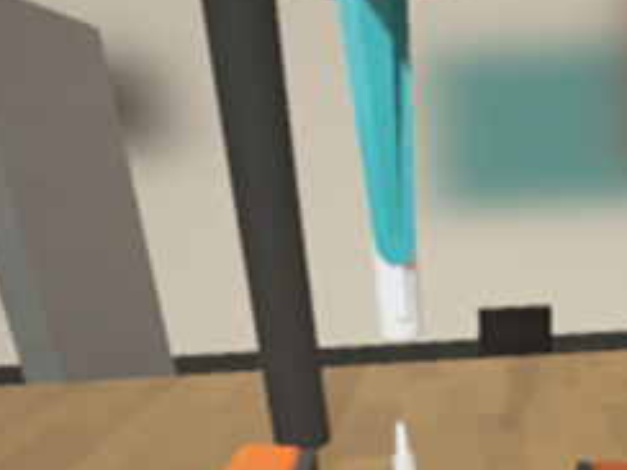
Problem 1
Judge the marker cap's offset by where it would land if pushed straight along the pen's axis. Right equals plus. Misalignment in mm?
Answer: 3 mm

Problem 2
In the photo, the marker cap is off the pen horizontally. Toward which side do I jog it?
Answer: The left side
